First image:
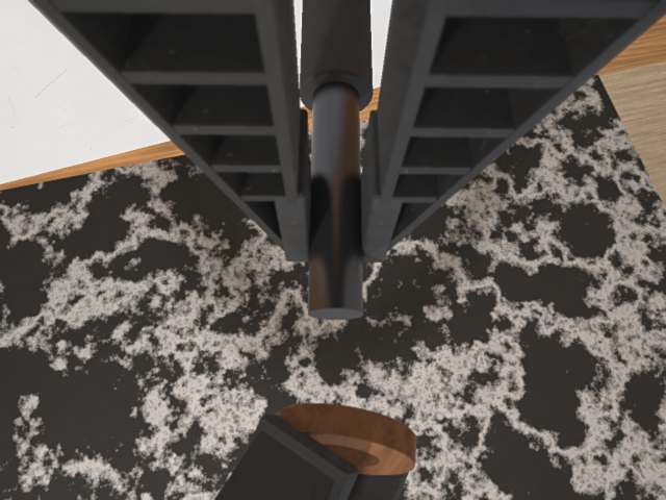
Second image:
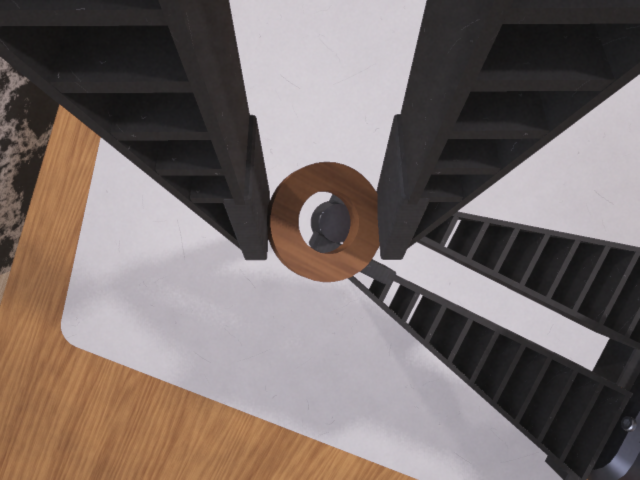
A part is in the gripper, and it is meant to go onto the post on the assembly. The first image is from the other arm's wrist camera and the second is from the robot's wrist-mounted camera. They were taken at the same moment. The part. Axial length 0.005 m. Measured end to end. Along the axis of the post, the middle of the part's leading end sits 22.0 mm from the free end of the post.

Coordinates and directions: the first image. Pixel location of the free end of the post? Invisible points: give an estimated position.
[335, 314]
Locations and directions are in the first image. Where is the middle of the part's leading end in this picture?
[344, 428]
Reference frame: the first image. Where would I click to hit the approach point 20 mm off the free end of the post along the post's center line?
[335, 417]
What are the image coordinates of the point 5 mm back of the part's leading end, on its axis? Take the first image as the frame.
[341, 454]
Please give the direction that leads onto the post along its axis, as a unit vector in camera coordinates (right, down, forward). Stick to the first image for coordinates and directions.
[0.01, -0.94, 0.34]
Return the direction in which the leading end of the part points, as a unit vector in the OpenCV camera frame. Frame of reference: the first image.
[0.16, -0.80, 0.58]
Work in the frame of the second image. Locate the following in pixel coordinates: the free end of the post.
[339, 223]
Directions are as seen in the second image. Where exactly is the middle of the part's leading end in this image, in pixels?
[322, 222]
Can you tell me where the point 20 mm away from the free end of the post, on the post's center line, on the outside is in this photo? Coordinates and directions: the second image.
[343, 223]
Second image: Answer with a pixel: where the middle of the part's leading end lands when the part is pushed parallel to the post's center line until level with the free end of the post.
[321, 222]
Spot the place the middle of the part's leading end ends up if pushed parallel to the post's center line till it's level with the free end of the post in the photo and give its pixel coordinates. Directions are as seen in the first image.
[344, 319]
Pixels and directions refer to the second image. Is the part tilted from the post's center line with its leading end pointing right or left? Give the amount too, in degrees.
Left, 18 degrees
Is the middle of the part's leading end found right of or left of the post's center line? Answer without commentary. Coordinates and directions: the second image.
Left
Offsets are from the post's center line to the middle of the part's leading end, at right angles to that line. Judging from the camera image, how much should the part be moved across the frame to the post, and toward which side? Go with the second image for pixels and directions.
5.4 mm toward the right
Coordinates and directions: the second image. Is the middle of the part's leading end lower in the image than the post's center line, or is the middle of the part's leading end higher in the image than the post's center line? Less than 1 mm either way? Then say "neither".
neither
